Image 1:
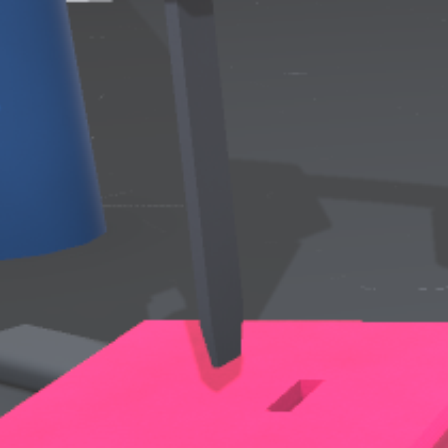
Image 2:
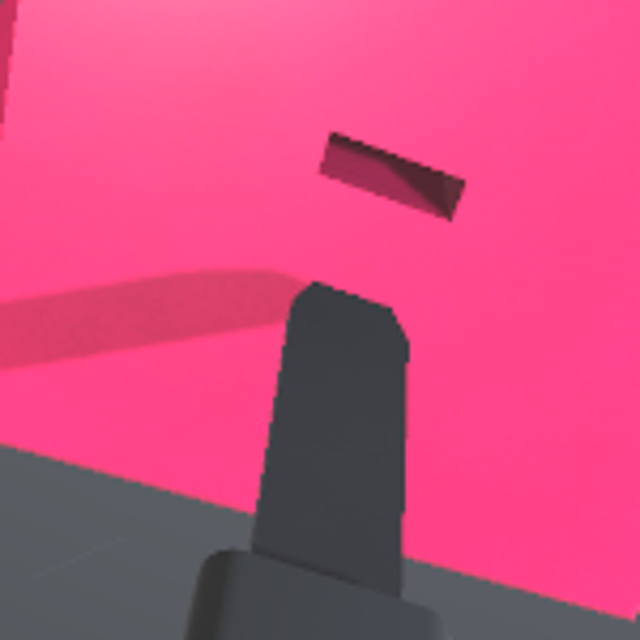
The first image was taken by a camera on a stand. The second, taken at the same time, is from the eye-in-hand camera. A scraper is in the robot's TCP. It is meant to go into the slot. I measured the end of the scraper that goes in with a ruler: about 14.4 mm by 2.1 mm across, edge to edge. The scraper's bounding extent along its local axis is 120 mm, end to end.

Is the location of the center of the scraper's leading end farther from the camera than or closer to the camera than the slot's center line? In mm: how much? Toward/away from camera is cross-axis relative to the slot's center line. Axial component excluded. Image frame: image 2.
farther, 10 mm
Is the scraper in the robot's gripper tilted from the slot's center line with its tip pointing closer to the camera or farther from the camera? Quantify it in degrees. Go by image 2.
farther, 3°
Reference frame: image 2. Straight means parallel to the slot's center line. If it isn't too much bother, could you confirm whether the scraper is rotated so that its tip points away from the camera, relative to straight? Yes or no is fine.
Yes
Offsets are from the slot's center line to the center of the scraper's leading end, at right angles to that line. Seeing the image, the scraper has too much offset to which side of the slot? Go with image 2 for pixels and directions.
The left
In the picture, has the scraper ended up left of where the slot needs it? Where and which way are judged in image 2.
Yes
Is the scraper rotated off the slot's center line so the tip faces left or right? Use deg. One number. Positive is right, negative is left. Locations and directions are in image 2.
4
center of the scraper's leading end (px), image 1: [226, 361]
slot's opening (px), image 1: [295, 395]
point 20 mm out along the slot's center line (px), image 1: [279, 284]
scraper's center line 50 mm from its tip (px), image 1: [196, 68]
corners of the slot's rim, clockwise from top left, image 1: [264, 411], [299, 379], [325, 379], [290, 411]
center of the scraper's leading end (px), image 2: [351, 298]
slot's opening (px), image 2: [392, 177]
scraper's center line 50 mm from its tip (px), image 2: [329, 528]
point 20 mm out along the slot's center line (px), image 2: [403, 257]
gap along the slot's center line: 6 mm
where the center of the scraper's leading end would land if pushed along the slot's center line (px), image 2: [349, 275]
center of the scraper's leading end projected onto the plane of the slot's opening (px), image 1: [231, 392]
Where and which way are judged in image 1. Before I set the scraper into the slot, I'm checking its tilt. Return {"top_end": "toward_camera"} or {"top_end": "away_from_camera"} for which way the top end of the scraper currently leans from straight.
{"top_end": "away_from_camera"}
